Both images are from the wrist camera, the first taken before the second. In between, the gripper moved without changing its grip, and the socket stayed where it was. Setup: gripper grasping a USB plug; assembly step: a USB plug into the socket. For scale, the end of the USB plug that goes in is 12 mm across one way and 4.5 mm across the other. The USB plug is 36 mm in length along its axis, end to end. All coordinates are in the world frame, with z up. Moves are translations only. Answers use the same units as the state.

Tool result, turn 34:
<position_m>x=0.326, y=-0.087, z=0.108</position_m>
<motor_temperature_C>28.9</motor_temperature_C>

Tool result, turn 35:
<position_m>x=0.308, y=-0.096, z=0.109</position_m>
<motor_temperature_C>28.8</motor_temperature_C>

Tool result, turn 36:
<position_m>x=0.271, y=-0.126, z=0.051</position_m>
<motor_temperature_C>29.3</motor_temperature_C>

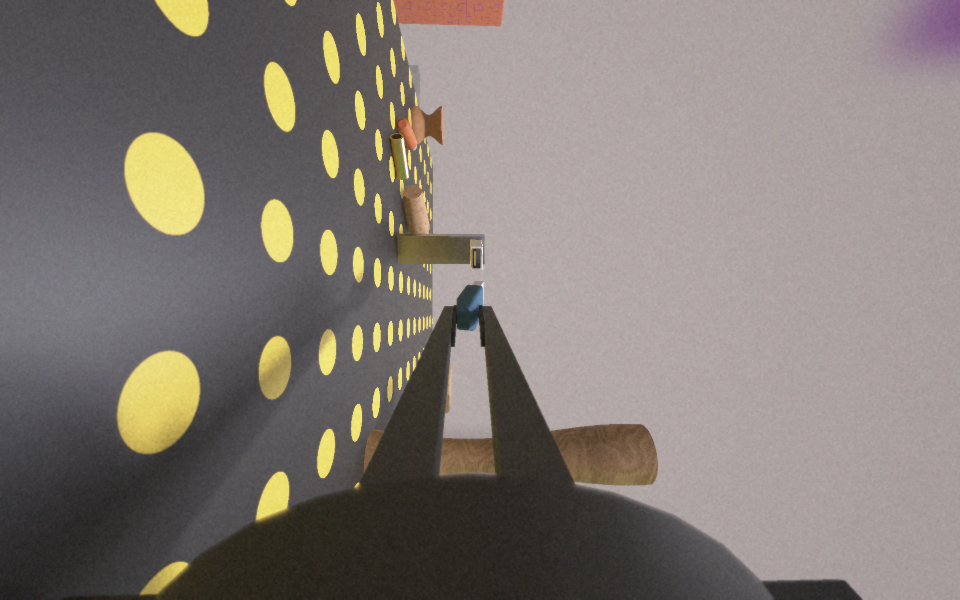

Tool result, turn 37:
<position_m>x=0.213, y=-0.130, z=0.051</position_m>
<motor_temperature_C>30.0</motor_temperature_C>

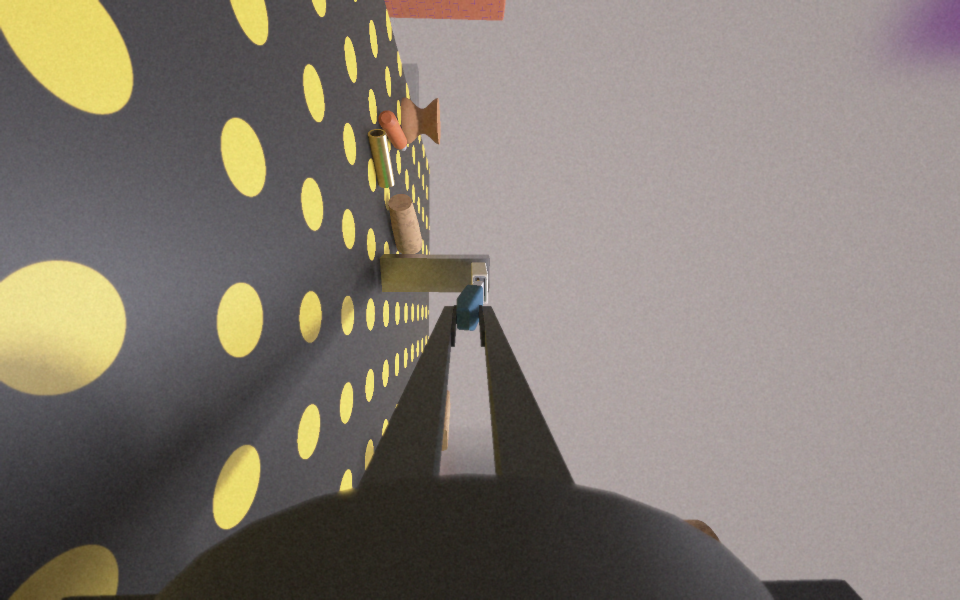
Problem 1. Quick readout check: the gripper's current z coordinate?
0.051 m
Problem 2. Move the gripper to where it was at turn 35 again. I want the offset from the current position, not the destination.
x=0.095, y=0.034, z=0.058
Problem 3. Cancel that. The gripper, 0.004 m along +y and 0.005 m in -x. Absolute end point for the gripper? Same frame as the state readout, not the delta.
x=0.208, y=-0.126, z=0.051
